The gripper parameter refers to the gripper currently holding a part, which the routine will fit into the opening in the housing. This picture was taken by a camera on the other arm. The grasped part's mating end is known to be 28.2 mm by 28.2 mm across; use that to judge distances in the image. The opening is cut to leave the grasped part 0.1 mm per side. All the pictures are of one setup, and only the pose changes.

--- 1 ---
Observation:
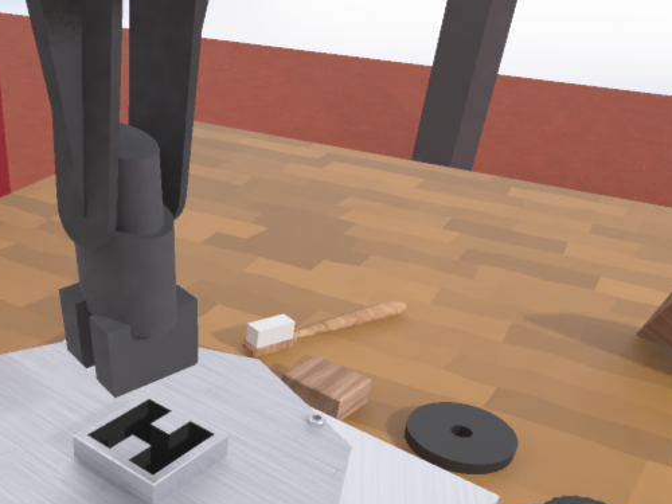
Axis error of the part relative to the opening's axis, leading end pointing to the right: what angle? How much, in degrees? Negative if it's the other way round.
+3.7

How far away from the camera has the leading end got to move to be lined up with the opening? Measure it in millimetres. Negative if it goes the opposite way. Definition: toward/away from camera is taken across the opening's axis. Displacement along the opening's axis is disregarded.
-3.1

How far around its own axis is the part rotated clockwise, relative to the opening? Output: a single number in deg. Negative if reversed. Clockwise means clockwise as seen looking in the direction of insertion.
+14.9

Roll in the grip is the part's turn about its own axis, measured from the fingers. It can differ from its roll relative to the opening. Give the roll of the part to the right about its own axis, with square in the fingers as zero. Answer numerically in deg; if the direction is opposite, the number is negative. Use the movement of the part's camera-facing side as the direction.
-14.9
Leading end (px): (131, 359)
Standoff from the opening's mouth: 25.3 mm

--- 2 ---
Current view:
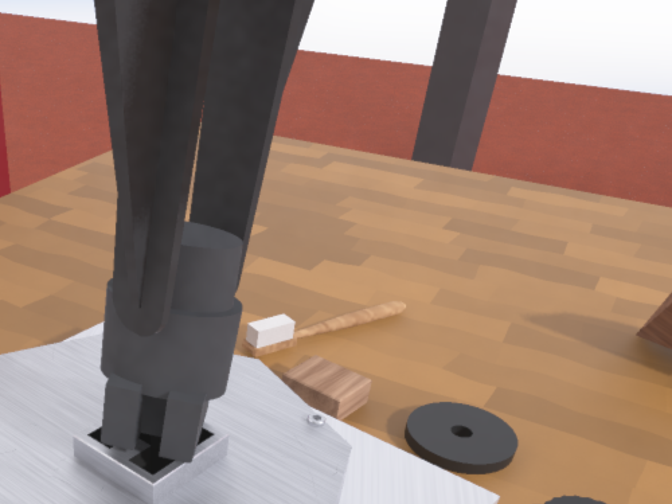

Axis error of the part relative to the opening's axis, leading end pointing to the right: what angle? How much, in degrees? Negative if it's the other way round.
-5.3

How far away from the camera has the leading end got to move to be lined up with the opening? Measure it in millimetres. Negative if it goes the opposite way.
-1.5

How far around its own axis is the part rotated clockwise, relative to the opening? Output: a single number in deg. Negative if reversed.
-30.6

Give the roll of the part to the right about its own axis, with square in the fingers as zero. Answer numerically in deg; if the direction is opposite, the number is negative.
+30.6
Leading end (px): (155, 428)
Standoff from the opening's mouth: 1.5 mm

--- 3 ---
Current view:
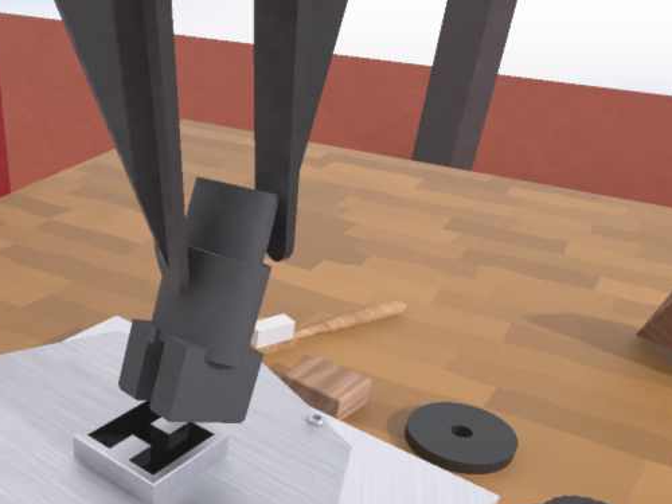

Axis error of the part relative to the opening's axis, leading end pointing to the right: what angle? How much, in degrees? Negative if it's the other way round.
-11.8

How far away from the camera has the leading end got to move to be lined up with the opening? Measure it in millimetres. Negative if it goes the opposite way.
+1.4

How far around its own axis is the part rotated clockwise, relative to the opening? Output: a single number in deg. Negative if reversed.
+15.4

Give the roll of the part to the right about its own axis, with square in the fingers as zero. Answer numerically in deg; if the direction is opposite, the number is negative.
+15.3
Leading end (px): (179, 406)
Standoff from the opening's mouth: 12.0 mm

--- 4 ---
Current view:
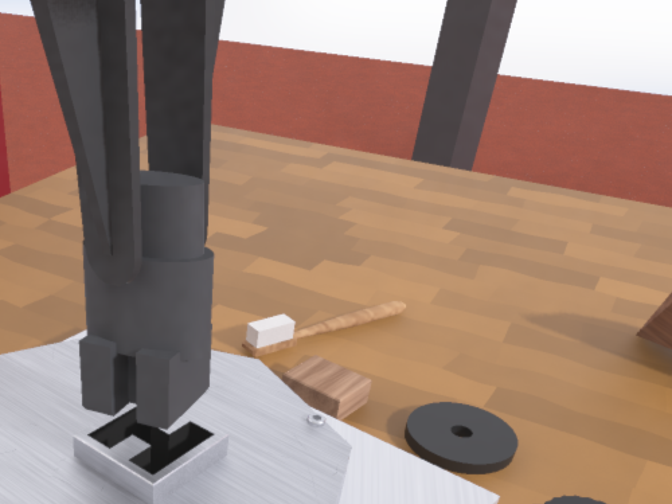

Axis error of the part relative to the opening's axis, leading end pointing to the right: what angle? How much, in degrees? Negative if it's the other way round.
+1.0

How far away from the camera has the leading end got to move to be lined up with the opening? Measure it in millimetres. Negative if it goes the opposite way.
+1.6

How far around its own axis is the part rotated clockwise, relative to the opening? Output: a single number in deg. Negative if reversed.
-15.8

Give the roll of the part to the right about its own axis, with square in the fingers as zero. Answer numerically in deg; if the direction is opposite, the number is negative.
+15.9
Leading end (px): (147, 400)
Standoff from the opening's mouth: 14.0 mm

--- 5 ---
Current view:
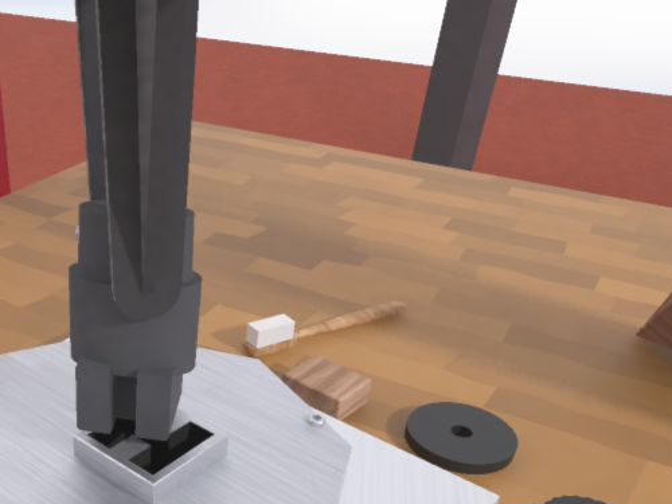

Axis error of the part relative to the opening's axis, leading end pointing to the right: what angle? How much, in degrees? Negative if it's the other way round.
-1.2

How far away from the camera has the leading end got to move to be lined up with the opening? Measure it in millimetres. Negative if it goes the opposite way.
-6.2

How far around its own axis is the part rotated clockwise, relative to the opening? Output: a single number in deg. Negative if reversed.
-33.1

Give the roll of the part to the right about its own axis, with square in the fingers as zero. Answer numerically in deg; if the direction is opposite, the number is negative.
-24.3
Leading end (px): (131, 413)
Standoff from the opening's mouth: 3.7 mm

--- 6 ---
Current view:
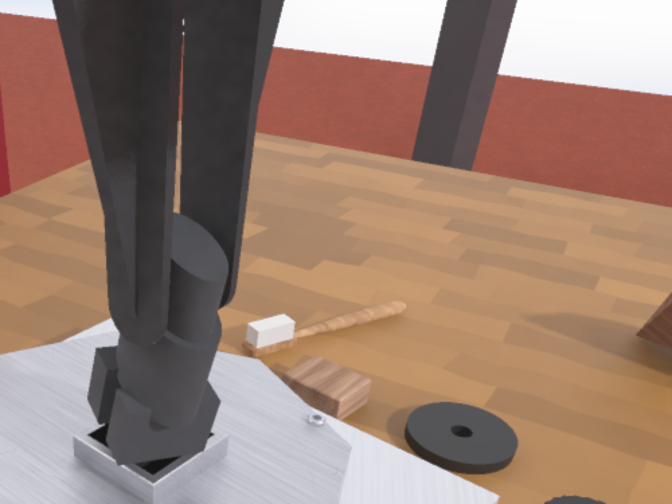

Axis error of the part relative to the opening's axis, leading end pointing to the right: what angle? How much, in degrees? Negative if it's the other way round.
-9.9

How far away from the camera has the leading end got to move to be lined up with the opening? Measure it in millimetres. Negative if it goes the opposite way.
+2.2

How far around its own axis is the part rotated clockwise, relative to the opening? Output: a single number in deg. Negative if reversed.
+24.4

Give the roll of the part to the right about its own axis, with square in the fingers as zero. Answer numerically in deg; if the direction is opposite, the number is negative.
-24.5
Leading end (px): (143, 427)
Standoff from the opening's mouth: 4.1 mm

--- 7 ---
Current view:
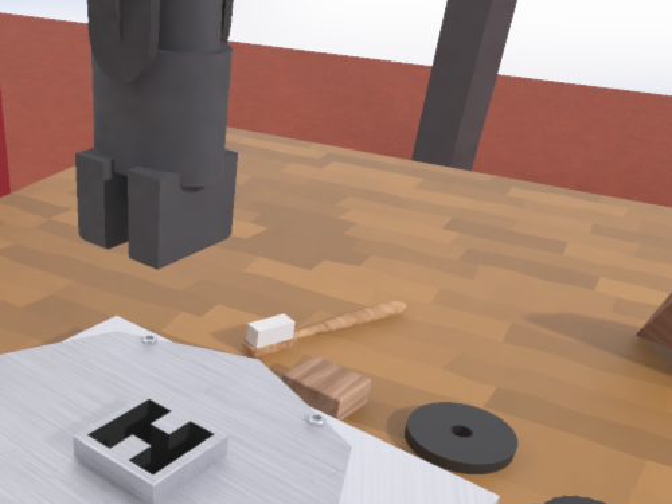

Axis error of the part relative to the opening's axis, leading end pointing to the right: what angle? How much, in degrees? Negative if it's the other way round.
0.0

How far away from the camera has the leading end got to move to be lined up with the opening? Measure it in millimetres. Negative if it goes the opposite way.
0.0

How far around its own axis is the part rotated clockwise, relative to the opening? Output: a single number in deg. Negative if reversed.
0.0

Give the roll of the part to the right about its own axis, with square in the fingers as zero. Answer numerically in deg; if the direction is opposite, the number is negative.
0.0
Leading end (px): (154, 239)
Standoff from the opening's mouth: 63.6 mm

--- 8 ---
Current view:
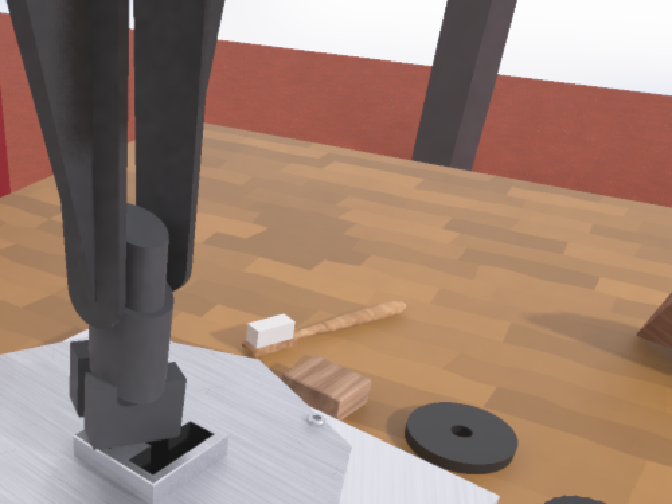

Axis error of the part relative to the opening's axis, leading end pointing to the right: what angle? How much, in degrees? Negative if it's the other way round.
-3.1

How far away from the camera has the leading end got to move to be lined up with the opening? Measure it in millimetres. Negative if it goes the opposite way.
-6.9

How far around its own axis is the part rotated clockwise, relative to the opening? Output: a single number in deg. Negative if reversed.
+27.6

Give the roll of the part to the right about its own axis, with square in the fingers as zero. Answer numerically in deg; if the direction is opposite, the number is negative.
-31.8
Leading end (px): (123, 418)
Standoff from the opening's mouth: 1.1 mm
